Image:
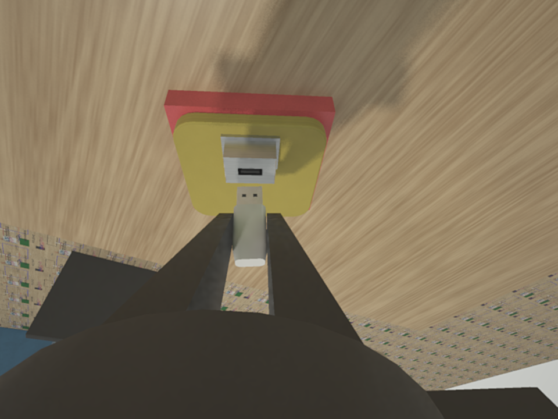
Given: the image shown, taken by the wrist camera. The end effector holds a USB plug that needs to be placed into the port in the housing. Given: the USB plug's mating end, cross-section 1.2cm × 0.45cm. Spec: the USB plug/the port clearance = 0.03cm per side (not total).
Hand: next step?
It's lined up and straight, so guide it straight in.
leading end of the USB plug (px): [249, 189]
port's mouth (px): [250, 171]
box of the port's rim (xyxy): [237, 168, 262, 175]
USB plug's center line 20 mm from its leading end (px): [249, 223]
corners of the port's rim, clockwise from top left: [237, 168], [262, 168], [262, 175], [238, 174]
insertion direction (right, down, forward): [-0.03, -0.81, 0.58]
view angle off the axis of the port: 46.8°

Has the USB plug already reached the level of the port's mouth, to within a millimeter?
no
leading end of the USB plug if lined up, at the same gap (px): [249, 189]
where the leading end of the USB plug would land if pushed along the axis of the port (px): [250, 171]
